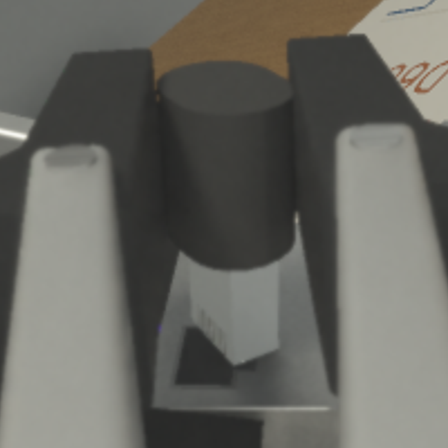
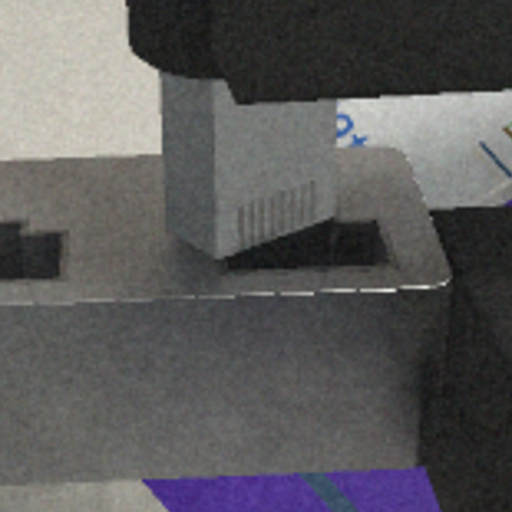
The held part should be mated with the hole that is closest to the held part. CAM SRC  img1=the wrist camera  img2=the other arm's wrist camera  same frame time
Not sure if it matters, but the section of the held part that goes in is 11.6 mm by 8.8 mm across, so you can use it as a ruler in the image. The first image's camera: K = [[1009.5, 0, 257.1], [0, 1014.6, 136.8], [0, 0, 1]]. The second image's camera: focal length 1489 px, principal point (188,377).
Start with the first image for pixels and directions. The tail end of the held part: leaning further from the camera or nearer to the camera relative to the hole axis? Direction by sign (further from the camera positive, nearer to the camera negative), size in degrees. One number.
0
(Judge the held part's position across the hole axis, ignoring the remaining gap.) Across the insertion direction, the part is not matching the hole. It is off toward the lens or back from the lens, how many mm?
Back from the lens, 3.5 mm.
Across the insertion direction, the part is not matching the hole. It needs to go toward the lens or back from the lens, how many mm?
Toward the lens, 3.5 mm.
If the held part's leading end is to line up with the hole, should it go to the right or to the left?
left
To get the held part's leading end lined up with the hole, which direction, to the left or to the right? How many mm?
left, 3.7 mm
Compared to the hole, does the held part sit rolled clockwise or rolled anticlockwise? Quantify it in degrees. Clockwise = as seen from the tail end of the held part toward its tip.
anticlockwise, 34°
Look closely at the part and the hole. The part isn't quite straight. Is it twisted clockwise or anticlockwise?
anticlockwise
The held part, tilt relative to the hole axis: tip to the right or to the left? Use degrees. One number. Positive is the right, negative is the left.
-1
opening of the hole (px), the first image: (207,355)
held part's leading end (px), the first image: (234,335)
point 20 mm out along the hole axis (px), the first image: (197,220)
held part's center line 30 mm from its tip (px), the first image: (226,128)
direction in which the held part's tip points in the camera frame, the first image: [0.02, 0.91, 0.41]
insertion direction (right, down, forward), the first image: [0.04, 0.91, 0.41]
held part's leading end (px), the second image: (250,225)
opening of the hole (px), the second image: (304,245)
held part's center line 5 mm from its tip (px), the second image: (250,167)
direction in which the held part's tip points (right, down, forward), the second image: [0.03, 0.84, 0.53]
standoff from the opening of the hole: 0.3 mm
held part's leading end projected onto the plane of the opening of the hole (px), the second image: (250,228)
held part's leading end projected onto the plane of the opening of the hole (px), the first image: (234,337)
